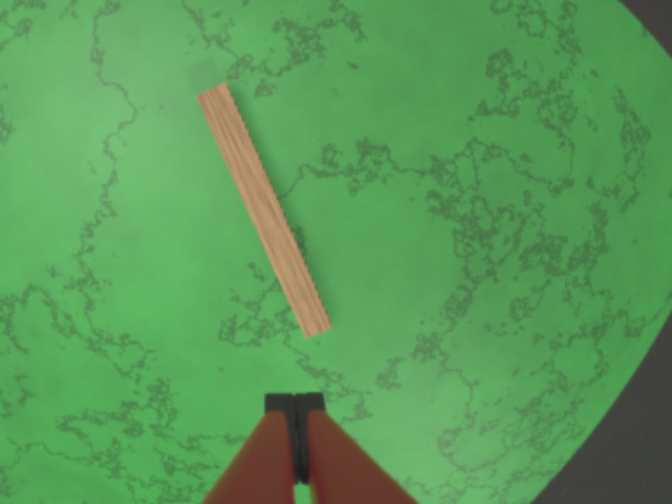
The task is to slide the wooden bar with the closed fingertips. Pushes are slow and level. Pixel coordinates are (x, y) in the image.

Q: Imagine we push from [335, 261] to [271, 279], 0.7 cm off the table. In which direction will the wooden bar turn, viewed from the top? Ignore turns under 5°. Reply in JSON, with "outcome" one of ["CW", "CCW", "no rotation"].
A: {"outcome": "CW"}
